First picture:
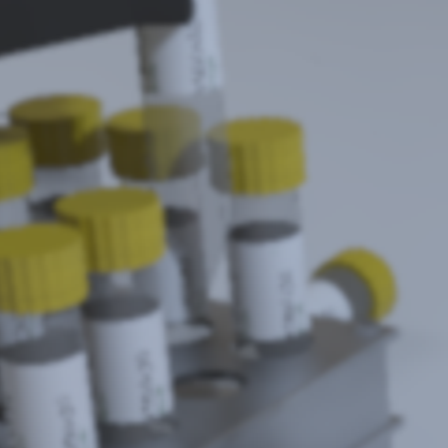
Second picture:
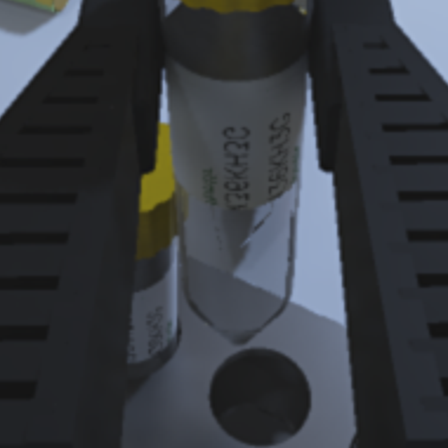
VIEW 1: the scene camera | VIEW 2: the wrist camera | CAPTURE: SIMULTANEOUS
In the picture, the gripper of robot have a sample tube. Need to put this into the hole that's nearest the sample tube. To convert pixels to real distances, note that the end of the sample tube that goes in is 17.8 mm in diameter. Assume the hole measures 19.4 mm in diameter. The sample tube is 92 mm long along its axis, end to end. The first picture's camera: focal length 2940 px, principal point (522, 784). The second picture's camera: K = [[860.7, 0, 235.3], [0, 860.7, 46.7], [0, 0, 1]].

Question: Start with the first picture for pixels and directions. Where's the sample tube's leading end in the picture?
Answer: (200, 288)
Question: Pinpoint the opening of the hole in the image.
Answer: (205, 384)
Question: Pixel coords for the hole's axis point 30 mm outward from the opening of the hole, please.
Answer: (192, 257)
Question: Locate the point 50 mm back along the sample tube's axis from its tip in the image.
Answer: (179, 65)
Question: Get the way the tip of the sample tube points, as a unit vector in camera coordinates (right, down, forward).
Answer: [0.04, 0.90, 0.44]
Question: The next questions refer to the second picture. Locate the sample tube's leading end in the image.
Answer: (238, 334)
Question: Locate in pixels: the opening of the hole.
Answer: (260, 395)
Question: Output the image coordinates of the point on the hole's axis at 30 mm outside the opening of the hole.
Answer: (270, 307)
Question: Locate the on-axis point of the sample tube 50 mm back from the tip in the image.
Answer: (236, 136)
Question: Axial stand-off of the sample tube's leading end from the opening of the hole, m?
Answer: 0.0211 m
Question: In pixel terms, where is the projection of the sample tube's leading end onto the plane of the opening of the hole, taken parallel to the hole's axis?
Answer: (233, 393)
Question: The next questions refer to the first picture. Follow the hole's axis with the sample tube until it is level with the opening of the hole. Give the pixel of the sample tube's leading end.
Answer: (209, 376)
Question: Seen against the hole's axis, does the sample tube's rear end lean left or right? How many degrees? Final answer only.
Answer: 0°
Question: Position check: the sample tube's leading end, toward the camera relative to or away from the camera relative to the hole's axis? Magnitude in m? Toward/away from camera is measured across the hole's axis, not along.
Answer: away, 0.0049 m
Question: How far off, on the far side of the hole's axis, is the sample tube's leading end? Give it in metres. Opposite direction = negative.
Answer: +0.0049
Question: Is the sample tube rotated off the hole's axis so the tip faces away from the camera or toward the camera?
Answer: toward
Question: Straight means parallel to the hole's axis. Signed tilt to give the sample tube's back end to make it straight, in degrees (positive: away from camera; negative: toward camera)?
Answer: -3°
